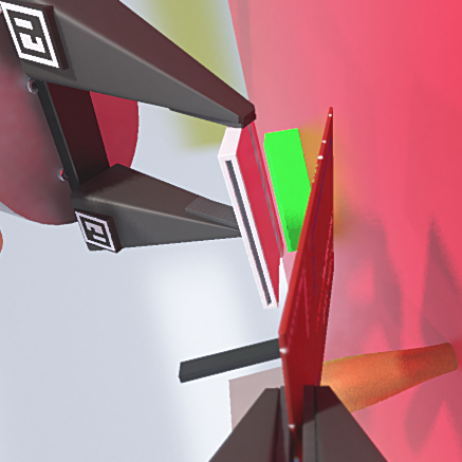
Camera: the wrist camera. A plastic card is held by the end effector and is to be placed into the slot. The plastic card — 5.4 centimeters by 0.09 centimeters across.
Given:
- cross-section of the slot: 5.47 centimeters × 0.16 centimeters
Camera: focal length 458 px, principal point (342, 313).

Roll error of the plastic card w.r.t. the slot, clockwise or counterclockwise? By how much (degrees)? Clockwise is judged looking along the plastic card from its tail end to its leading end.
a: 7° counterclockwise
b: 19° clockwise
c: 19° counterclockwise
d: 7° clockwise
d

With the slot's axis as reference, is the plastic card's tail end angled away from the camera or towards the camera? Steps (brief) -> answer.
If it were straight, the plastic card would be seen about 26° from end-on
It's seen about 28° from end-on
Its tail end leans 28 - 26 = 2° away from the camera, so its leading end points towards the camera
Answer: Away

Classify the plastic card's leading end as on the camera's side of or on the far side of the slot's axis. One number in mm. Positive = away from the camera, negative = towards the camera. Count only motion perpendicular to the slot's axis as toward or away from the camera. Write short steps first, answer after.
Leading end at (332, 199), slot at (251, 241)
Gap along the axis ≈ 3.1 mm
Pushed straight in, it lands at (331, 194)
Its miss has a component of 48.4 px towards the camera
Scale that way ≈ 2.82 px/mm
Offset = 48.4 / 2.82 = 17.2 mm
Answer: -17.2

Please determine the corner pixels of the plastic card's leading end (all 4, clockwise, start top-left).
(329, 112), (333, 112), (333, 267), (331, 267)

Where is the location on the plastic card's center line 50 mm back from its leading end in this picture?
(315, 306)

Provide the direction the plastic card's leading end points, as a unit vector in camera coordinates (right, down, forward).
[0.06, -0.67, 0.74]

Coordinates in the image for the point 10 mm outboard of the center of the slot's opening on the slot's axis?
(249, 258)

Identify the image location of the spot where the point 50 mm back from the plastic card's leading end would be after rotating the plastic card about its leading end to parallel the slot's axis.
(348, 300)

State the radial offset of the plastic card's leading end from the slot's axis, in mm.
30.6 mm
